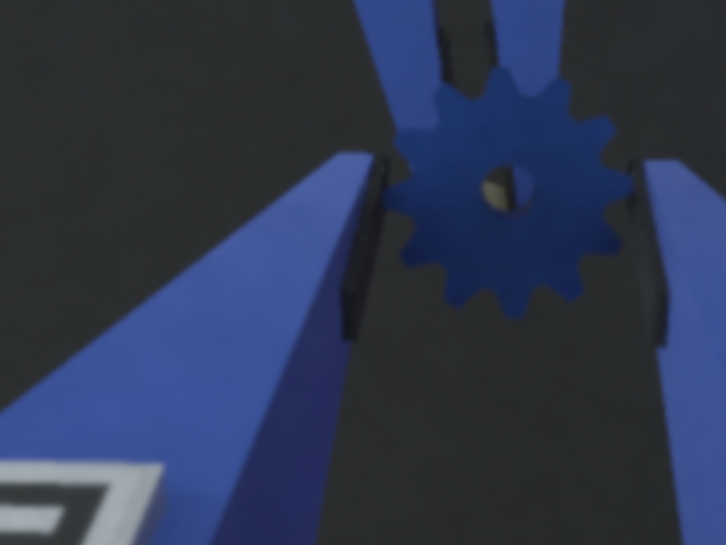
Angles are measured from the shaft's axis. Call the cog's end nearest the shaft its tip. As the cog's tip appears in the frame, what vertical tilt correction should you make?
Tip tilted down
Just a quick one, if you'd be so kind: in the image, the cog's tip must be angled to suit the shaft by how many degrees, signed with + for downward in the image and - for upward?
+3.9°
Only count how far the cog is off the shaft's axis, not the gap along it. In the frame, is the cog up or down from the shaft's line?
It's up from the line in the frame.
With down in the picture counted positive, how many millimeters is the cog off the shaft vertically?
-2 mm
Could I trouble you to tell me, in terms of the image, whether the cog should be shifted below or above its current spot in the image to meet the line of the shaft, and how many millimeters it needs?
Below, 2 mm
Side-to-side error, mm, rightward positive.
3 mm
